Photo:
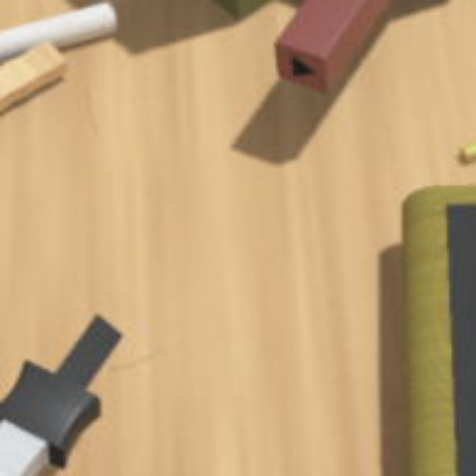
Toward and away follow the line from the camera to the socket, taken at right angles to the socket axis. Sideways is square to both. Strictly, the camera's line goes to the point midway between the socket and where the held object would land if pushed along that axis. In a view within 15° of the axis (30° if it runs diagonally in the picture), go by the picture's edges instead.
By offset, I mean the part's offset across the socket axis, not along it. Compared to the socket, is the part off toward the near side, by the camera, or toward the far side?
Toward the near side, 2.9 mm.
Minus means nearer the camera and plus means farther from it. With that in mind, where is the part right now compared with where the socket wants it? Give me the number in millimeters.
-2.9 mm
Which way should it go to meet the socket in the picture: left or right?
Right
